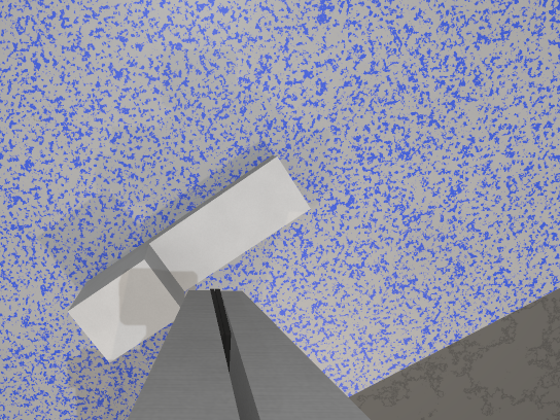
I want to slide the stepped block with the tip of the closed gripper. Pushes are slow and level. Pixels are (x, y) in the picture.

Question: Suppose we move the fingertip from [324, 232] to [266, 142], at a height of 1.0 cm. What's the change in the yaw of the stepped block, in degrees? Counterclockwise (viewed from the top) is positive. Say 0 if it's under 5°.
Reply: 27
